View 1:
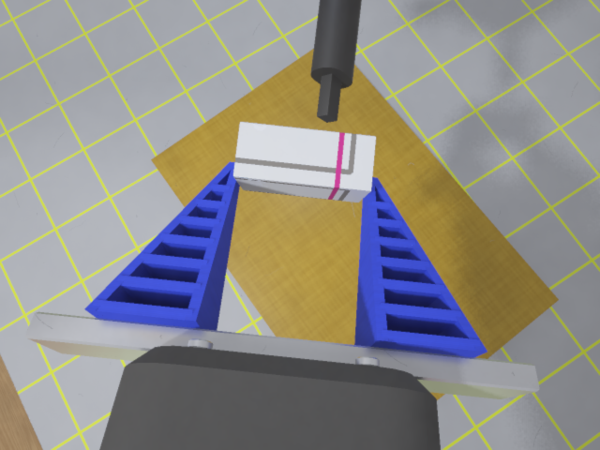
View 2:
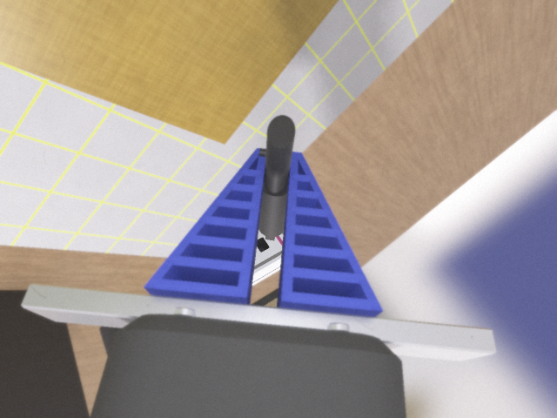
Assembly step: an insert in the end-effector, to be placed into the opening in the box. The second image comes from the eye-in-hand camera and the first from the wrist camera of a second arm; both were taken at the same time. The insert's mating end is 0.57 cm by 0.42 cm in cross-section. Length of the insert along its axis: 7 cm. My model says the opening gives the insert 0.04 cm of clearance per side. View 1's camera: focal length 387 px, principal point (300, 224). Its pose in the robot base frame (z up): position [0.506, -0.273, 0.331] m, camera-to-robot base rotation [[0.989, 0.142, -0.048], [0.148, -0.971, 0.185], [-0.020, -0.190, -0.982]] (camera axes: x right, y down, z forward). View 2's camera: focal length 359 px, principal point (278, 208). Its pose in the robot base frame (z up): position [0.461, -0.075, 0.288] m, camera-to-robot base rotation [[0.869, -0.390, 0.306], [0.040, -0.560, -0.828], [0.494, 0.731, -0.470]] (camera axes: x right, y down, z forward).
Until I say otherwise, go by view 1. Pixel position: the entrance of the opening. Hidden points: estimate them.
(310, 140)
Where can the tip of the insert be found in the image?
(327, 118)
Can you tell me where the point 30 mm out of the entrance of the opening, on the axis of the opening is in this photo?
(320, 49)
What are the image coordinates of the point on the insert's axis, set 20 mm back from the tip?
(334, 58)
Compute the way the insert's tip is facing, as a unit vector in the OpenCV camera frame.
[-0.12, 0.99, -0.10]
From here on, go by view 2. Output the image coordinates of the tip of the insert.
(270, 234)
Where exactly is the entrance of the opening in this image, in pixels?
(261, 244)
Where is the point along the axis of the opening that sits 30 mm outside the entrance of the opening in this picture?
(262, 215)
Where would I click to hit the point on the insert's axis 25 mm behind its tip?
(273, 208)
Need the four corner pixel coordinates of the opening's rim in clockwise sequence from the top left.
(253, 241), (262, 236), (269, 247), (260, 252)
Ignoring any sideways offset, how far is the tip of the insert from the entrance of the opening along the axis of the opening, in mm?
7.3 mm
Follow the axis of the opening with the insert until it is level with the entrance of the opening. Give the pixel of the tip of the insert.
(270, 241)
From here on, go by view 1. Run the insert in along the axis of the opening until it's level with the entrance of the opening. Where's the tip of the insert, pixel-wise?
(324, 141)
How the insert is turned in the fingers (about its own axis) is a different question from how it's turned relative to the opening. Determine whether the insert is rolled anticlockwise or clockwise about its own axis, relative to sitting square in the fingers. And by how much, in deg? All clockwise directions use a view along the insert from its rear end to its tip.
3° clockwise
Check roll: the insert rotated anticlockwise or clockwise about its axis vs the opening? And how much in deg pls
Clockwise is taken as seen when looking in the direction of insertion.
40° clockwise
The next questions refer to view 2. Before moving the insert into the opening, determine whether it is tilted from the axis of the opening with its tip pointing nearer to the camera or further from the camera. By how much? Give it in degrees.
1° nearer
